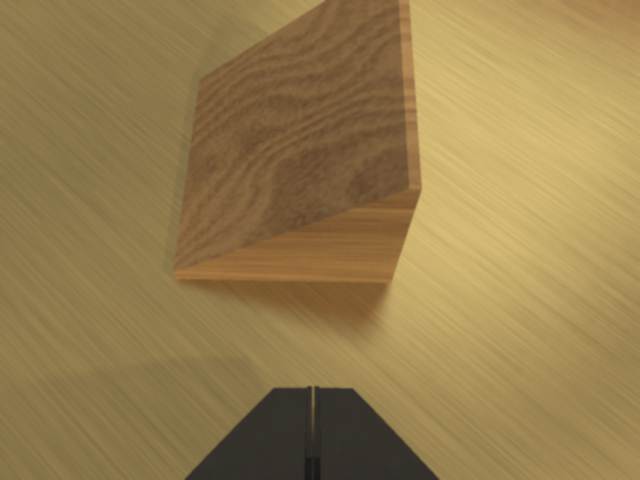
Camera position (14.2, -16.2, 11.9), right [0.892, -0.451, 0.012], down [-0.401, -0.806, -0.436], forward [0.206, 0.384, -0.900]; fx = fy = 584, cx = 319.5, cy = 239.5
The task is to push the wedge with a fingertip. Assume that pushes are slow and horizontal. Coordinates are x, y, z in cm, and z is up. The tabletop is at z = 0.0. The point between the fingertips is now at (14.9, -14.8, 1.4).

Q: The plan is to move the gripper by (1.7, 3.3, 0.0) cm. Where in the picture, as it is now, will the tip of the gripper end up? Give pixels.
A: (316, 232)

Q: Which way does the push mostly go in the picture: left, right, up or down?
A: up

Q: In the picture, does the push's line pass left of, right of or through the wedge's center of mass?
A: Through it

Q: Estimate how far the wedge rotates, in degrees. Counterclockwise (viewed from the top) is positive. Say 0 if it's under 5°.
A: 0
